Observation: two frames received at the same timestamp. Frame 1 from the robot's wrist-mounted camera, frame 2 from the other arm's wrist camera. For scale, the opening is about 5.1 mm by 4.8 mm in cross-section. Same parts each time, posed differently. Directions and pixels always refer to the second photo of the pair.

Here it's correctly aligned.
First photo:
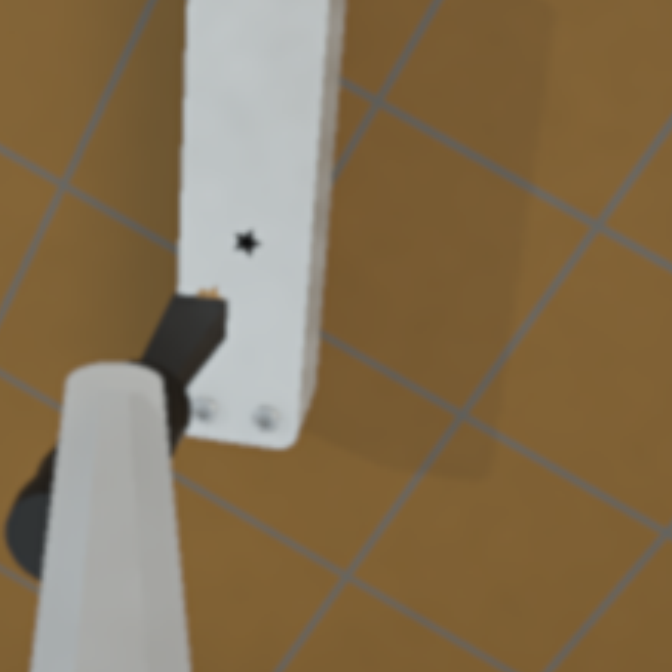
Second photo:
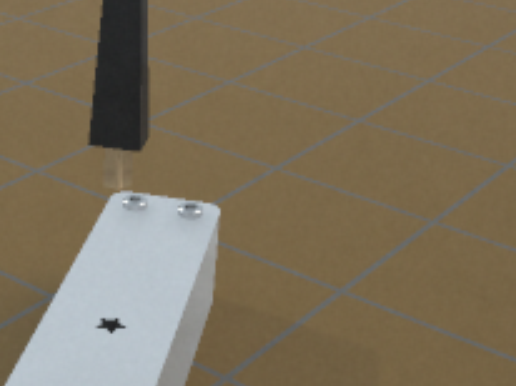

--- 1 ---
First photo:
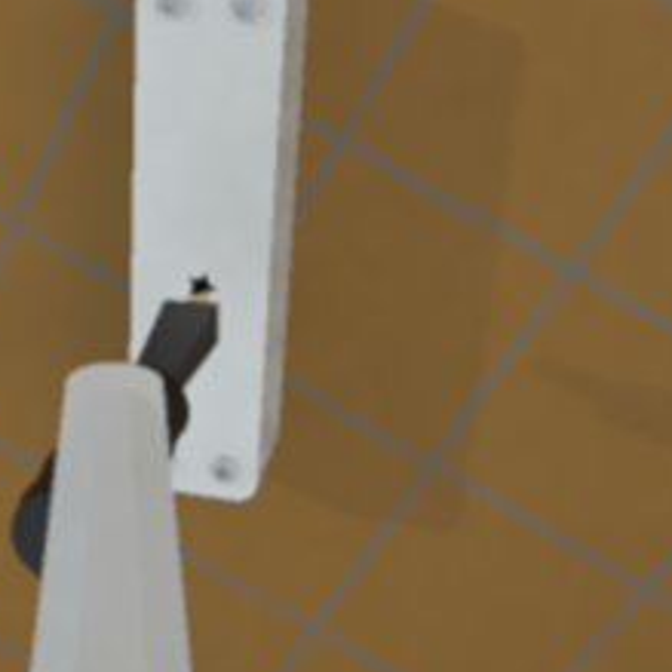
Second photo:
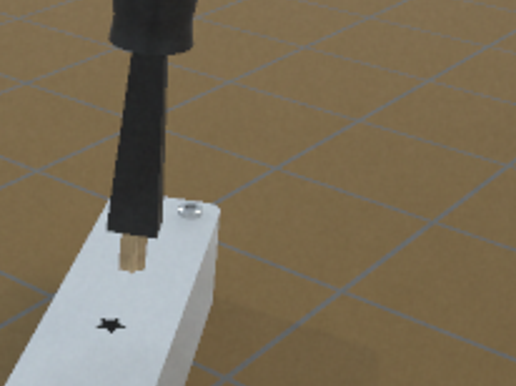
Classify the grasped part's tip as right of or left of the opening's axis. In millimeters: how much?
3 mm right
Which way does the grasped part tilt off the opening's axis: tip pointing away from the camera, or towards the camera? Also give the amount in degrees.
0.7° towards
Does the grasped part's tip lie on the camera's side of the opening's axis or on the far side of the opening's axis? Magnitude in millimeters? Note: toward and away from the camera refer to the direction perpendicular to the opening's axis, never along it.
1 mm to the far side
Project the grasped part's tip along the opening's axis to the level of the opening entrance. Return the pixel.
(128,322)
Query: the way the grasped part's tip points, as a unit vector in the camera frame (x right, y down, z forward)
[-0.05, 0.91, 0.41]
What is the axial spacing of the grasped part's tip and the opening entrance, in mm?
10

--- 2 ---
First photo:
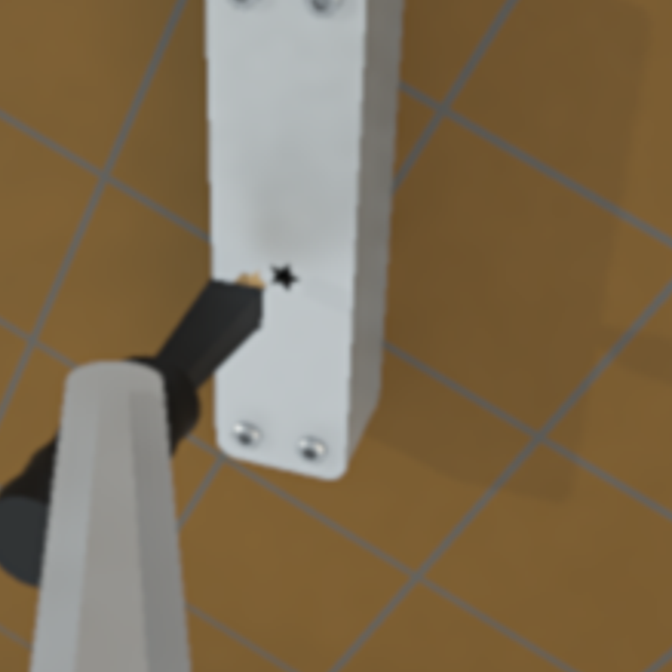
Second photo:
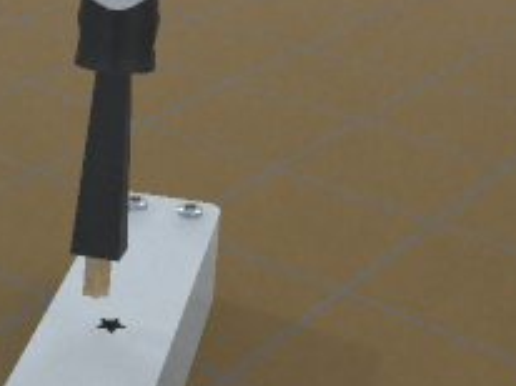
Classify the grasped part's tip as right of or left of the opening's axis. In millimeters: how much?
3 mm left
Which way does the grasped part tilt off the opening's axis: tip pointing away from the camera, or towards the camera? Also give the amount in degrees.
8.3° towards
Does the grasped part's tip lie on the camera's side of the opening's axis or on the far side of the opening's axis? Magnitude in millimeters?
2 mm to the far side
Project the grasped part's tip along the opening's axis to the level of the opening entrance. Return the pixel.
(94,318)
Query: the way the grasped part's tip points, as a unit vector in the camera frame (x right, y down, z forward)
[-0.07, 0.96, 0.29]
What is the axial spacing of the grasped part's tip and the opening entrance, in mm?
4

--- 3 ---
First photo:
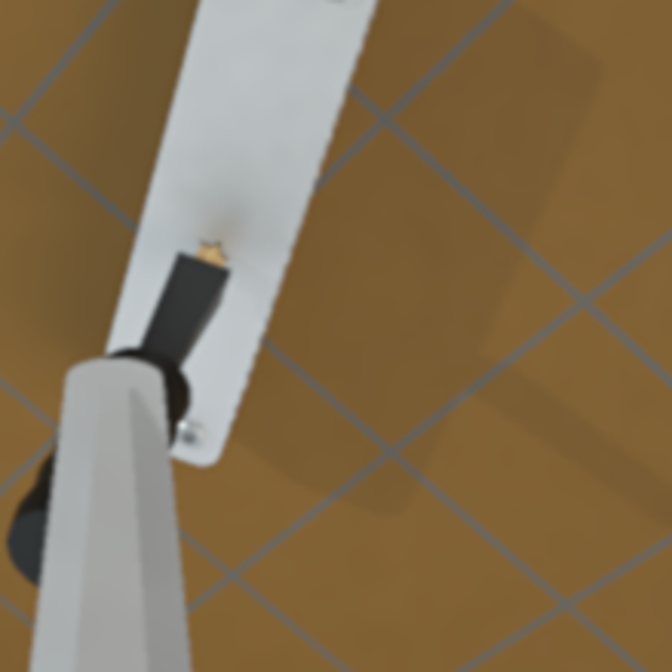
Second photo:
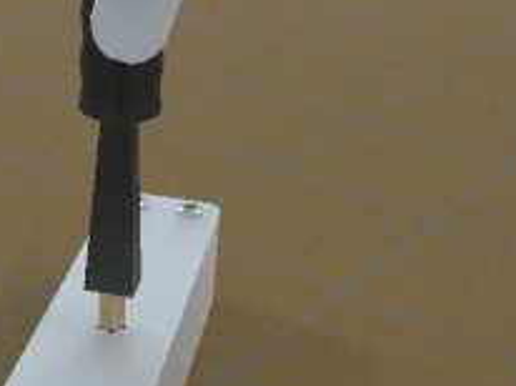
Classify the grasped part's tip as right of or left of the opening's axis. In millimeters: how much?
0 mm
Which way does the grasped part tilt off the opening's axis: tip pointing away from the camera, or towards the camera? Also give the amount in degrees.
0.2° away
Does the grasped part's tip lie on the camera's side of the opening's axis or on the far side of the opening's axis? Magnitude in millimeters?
0 mm
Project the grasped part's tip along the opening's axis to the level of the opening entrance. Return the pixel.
(111,324)
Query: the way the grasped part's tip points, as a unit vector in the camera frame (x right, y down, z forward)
[-0.02, 0.91, 0.42]
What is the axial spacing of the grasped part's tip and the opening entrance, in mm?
0
